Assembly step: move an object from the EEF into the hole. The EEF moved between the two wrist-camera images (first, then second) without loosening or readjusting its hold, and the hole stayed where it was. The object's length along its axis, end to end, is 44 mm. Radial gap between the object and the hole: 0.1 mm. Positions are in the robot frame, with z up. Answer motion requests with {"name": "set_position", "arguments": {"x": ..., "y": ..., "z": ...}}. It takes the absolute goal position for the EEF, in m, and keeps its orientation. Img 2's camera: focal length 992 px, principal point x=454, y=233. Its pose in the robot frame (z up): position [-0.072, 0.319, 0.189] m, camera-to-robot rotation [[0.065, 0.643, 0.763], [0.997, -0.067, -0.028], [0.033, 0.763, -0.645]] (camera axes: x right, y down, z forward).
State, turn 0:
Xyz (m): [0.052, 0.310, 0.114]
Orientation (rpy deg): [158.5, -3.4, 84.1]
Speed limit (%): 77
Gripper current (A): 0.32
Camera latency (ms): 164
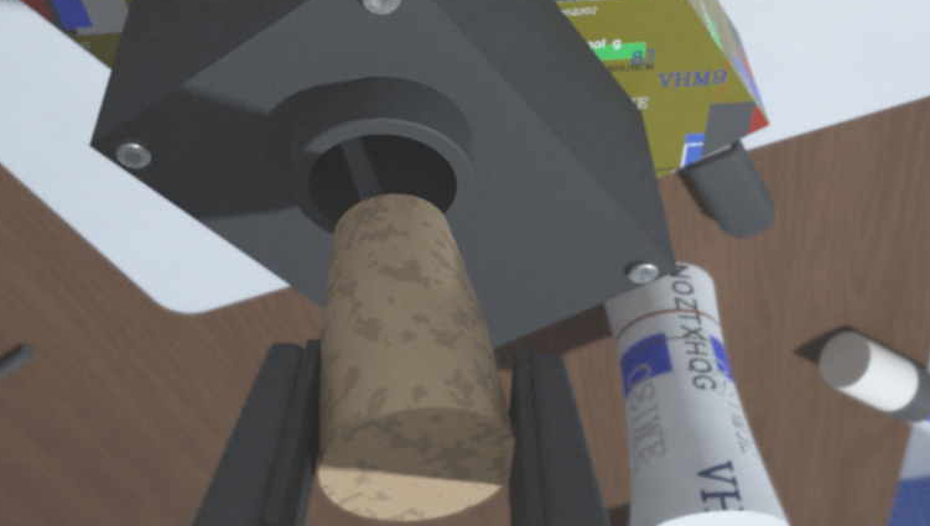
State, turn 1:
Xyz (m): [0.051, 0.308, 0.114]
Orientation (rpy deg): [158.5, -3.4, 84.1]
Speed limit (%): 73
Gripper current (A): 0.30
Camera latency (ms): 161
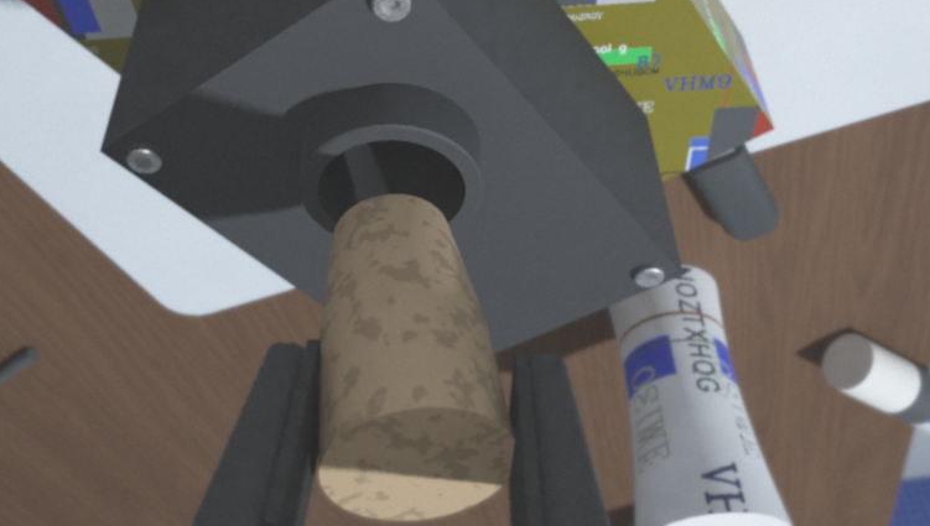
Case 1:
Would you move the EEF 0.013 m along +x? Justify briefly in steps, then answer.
Now at [0.051, 0.308, 0.114]
Move by [0.013, 0.000, 0.000]
x: 0.051 + 0.013 = 0.064
y: 0.308 + 0.000 = 0.308
z: 0.114 + 0.000 = 0.114
Answer: {"name": "set_position", "arguments": {"x": 0.064, "y": 0.308, "z": 0.114}}
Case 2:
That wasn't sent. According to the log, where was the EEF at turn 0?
[0.052, 0.310, 0.114]
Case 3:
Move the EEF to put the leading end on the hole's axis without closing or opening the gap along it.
{"name": "set_position", "arguments": {"x": 0.051, "y": 0.308, "z": 0.114}}
